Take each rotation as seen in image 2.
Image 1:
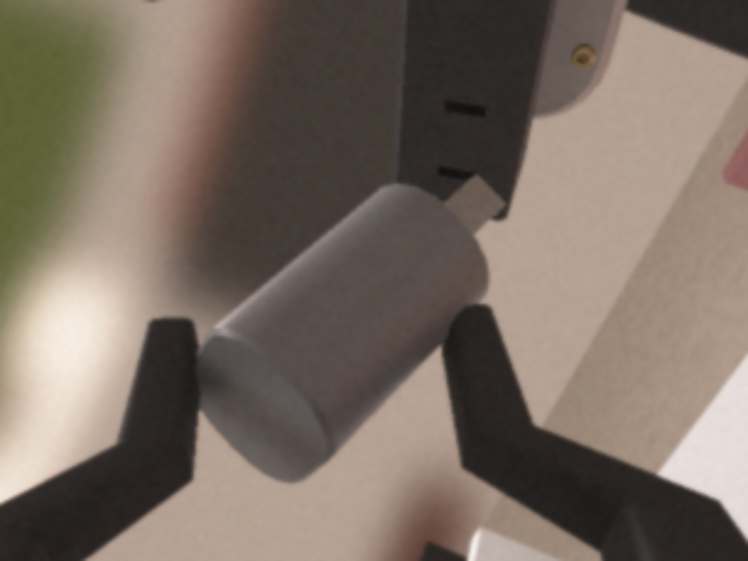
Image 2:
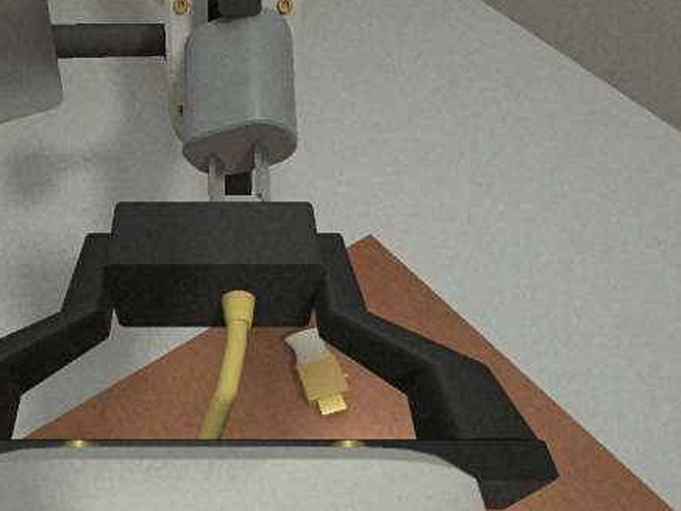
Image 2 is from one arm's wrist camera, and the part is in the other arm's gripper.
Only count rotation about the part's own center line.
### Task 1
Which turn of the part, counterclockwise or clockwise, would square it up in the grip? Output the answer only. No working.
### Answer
Clockwise
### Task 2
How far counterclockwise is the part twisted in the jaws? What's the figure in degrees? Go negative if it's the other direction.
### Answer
26.4
